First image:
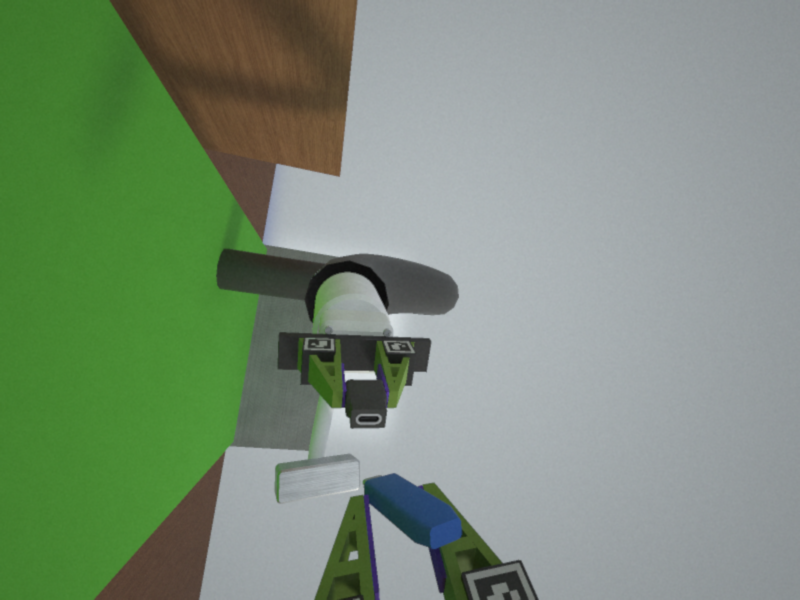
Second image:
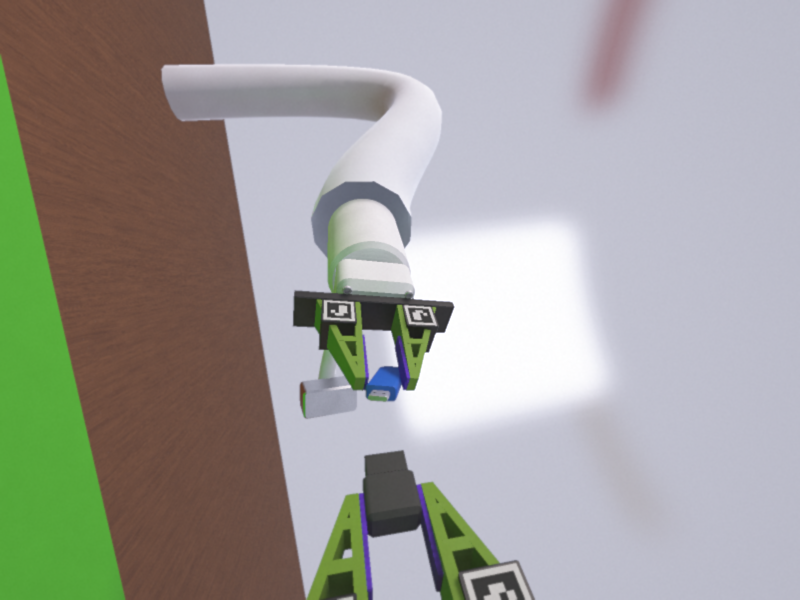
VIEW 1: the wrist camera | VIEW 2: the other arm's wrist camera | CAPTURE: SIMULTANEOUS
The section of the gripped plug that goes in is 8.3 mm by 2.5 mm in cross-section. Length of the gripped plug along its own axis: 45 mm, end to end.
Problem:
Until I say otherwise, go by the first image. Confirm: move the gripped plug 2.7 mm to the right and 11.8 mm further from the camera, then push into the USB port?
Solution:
Not yet. That move goes the wrong way. Tilt the gripped plug's back end 22° to the left and 21° further from the camera, pivoting on its tip. Shift the gripped plug 2.7 mm to the right and 11.8 mm nearer to the camera. Then push it straight in.

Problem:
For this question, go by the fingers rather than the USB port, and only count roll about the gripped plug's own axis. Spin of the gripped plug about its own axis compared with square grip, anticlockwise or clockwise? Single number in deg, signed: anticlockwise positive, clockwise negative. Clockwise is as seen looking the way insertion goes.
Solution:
-3

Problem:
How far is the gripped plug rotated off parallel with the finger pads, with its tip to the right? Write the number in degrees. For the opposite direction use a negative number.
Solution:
-21
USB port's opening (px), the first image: [368, 419]
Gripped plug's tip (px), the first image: [372, 480]
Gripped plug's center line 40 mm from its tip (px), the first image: [435, 525]
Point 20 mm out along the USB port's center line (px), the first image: [374, 452]
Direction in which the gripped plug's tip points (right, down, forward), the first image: [-0.50, 0.13, 0.86]
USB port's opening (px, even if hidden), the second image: [384, 460]
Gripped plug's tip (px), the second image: [377, 398]
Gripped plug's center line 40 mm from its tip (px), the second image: [391, 373]
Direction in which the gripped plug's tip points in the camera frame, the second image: [-0.12, 0.05, -0.99]
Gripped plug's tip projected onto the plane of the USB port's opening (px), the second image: [384, 438]
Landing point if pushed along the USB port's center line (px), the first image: [366, 443]

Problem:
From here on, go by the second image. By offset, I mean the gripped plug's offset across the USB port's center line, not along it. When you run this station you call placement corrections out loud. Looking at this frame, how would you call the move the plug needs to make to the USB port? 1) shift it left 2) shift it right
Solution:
1

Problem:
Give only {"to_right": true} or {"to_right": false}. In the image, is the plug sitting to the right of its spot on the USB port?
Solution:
{"to_right": true}
